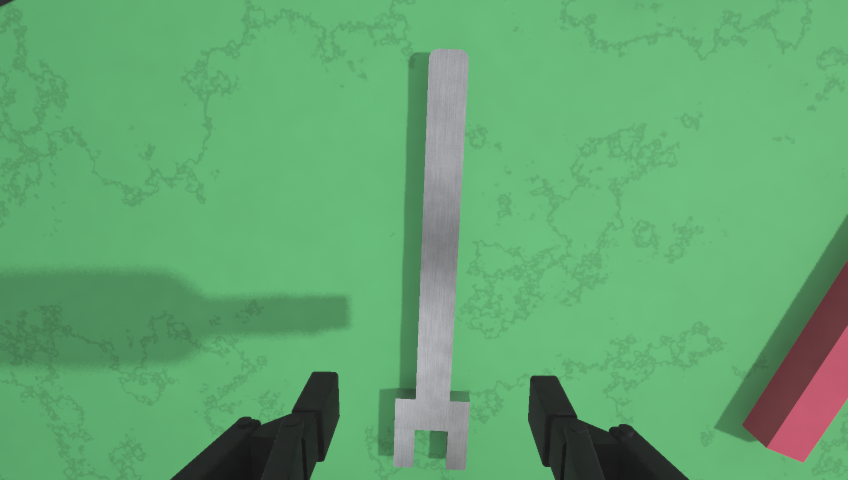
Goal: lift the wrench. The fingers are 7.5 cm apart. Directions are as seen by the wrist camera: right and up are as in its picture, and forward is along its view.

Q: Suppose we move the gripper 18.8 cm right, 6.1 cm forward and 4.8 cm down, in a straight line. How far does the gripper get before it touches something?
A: All the way
